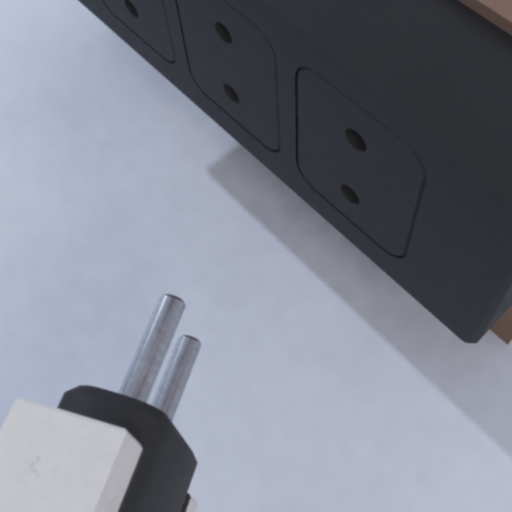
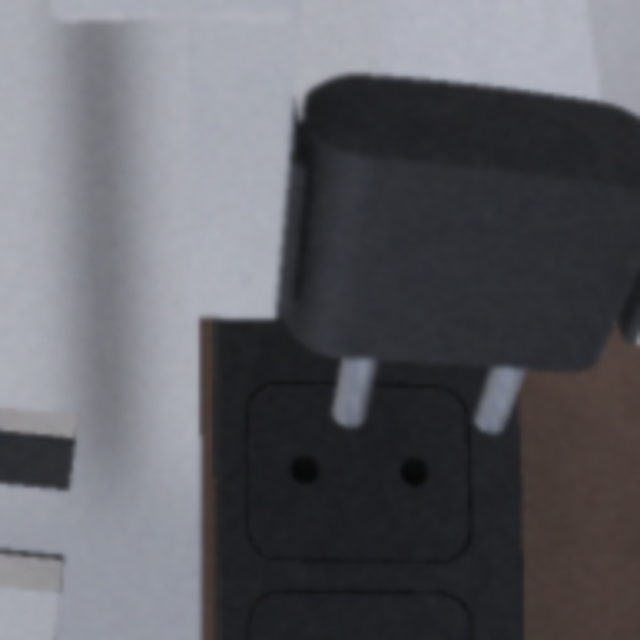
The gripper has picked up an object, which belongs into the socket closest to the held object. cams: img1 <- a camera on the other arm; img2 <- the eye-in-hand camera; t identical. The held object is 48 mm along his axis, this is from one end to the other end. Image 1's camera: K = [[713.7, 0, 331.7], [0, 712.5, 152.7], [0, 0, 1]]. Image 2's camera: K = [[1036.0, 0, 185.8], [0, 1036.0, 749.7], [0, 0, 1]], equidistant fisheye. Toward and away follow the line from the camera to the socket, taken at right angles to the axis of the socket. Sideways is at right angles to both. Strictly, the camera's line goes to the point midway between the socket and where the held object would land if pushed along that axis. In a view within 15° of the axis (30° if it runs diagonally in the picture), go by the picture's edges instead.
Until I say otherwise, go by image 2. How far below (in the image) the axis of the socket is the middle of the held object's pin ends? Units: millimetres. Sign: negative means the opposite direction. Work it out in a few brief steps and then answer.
Tip at [420, 419], socket at [360, 470]
Gap along the axis ≈ 41.5 mm
Pushed straight in, it lands at [371, 469]
Its miss has a component of 1.6 px up in the image
Scale that way ≈ 5.72 px/mm
Offset = 1.6 / 5.72 = 0.3 mm
=> -0.3

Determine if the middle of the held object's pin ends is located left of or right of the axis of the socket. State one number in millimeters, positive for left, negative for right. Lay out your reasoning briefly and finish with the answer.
Tip at [420, 419], socket at [360, 470]
Gap along the axis ≈ 41.5 mm
Pushed straight in, it lands at [371, 469]
Its miss has a component of 11.3 px right
Scale that way ≈ 5.77 px/mm
Offset = 11.3 / 5.77 = 2.0 mm
=> -2.0

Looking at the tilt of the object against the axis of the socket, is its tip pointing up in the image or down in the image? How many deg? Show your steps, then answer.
Tip at [420, 419]
30 mm back along its center line: [466, 245]
If it were straight, that would be at [476, 360]
The difference has a component of 126.8 px up in the image
At about 8.63 px/mm, that's 126.8 / 8.63 = 14.7 mm
Its tail end leans asin(14.7 / 30) = 29° that way, so its tip points down in the image
=> down, 29°

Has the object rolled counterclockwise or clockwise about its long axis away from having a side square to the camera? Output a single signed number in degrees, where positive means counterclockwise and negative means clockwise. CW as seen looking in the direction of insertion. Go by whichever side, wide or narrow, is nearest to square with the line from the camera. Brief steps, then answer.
Across its tip, its midline runs from [333, 415] to [503, 424]
Square to the camera, that would run from [335, 395] to [503, 444]
So it's rolled about 19° counterclockwise
=> 19
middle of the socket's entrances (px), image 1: [352, 169]
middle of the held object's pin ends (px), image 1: [183, 320]
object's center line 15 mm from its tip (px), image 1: [147, 408]
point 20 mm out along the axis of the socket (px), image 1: [275, 234]
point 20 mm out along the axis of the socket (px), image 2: [379, 449]
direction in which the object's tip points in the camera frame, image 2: [0.00, 0.40, 0.92]
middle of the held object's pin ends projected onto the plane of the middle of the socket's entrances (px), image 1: [353, 175]

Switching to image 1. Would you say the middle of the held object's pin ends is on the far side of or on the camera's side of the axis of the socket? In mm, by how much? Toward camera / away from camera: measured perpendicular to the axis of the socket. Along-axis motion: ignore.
far side, 1.7 mm

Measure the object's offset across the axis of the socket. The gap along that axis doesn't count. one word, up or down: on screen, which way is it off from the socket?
down

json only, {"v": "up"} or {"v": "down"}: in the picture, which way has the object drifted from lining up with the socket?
{"v": "down"}
